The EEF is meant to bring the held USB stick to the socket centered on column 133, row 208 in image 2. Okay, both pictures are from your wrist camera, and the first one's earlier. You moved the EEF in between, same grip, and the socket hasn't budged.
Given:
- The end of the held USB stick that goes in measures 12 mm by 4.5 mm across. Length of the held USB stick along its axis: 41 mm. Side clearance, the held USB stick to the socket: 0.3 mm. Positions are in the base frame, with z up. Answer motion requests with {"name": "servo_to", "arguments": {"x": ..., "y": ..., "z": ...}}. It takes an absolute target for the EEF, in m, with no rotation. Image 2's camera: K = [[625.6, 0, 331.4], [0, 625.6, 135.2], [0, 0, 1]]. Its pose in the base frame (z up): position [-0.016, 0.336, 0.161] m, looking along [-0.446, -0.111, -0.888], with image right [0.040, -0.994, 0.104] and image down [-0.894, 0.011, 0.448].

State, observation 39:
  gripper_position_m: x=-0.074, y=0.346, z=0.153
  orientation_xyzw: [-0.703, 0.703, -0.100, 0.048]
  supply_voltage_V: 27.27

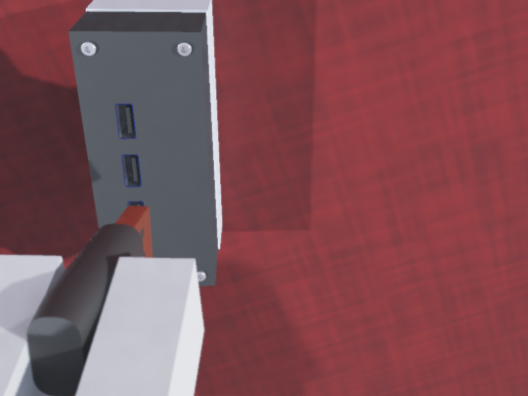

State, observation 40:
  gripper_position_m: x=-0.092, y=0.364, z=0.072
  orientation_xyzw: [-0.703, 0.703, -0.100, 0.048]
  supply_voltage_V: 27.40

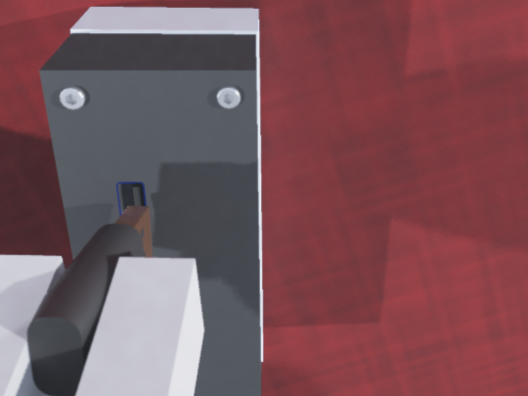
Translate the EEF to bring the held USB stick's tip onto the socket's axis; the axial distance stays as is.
{"name": "servo_to", "arguments": {"x": -0.090, "y": 0.366, "z": 0.072}}
